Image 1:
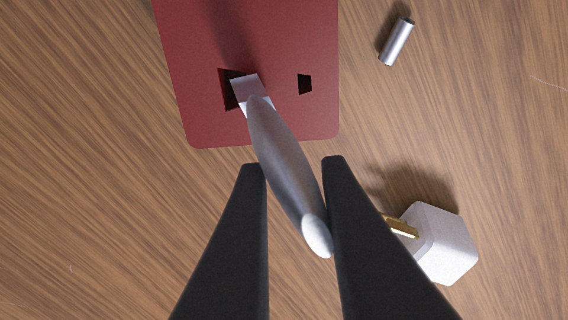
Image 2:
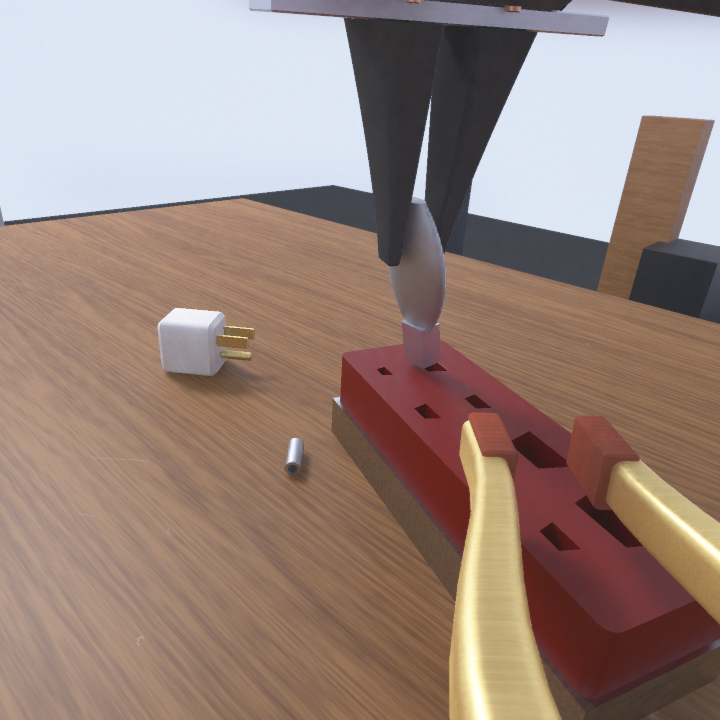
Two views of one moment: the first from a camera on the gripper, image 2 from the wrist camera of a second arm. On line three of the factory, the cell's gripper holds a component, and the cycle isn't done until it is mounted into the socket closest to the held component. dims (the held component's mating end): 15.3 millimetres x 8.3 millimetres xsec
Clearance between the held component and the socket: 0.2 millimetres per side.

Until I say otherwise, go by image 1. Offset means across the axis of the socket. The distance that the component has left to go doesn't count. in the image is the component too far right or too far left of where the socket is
too far right

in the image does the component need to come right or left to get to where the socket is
left

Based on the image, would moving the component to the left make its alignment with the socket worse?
No

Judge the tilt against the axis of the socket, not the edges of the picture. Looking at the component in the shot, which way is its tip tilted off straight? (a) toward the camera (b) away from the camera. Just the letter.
b

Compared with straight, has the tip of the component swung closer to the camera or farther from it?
farther

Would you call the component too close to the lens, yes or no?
Yes

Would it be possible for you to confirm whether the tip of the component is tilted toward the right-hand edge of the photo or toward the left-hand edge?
It is tilted toward the left-hand edge.

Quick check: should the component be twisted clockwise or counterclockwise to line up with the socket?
clockwise
